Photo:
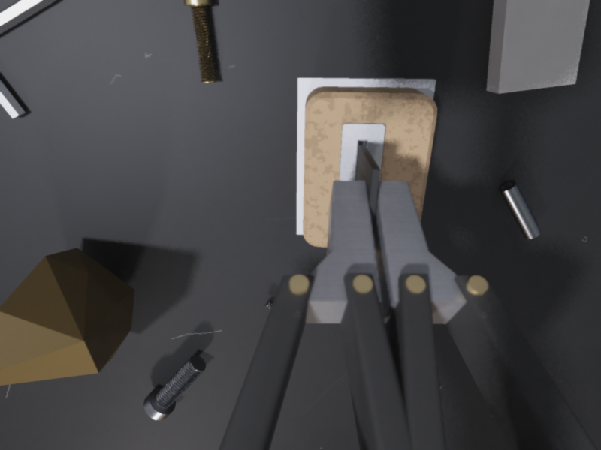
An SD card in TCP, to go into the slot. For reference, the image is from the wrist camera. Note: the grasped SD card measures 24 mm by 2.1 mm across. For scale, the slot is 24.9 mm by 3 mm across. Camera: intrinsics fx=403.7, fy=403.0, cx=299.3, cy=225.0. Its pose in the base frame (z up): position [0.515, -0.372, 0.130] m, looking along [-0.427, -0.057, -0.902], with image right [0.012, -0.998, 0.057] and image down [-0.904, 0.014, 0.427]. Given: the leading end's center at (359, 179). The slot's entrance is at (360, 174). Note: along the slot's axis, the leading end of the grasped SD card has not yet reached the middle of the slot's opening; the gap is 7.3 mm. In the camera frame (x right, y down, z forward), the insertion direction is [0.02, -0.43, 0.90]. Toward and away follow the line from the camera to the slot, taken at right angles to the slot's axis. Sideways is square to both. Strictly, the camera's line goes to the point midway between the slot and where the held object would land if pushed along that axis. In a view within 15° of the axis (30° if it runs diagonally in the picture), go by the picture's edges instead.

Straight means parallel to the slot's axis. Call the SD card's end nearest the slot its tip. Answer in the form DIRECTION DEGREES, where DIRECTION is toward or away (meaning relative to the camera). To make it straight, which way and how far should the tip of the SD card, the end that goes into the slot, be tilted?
toward 2
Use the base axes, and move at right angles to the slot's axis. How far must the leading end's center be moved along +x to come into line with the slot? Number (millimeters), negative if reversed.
-0.6
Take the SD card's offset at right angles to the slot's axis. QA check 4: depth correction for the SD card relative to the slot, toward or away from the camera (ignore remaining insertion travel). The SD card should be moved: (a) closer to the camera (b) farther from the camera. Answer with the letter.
b
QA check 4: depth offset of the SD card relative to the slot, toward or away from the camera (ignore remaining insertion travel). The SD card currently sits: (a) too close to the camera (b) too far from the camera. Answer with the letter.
a
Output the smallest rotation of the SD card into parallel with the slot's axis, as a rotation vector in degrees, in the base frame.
[0, -3, 0]
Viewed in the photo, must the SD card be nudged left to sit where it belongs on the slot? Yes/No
No
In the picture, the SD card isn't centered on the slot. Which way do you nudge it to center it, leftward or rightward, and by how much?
Rightward, 0.9 mm
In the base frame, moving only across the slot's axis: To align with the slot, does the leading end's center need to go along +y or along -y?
-y
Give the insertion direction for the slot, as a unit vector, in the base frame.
[0.00, -0.08, -1.00]
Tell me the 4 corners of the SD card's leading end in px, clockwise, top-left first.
(358, 145), (364, 145), (359, 210), (353, 210)
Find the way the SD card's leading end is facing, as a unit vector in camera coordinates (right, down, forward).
[0.02, -0.39, 0.92]
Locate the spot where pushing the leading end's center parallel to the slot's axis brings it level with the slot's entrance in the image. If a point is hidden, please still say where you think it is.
(356, 172)
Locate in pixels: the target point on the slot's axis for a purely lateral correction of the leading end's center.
(362, 180)
